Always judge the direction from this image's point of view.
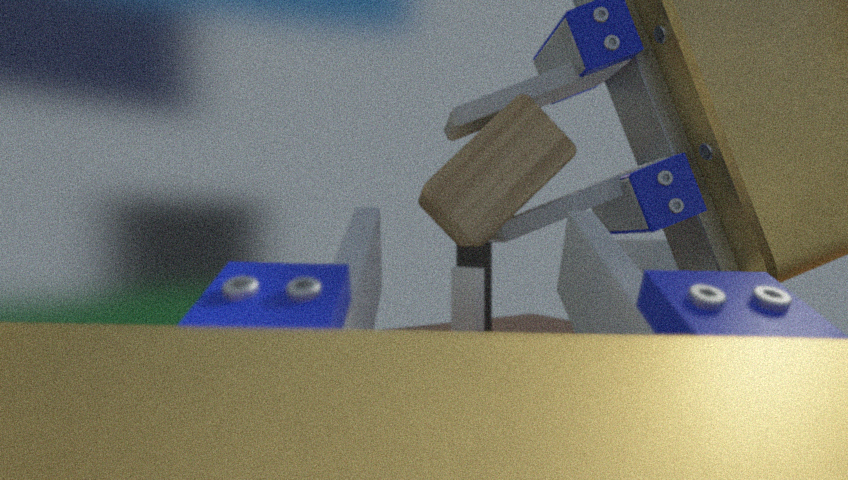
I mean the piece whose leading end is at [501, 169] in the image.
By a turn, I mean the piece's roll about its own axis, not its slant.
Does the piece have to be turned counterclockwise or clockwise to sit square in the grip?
clockwise

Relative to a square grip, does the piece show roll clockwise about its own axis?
no
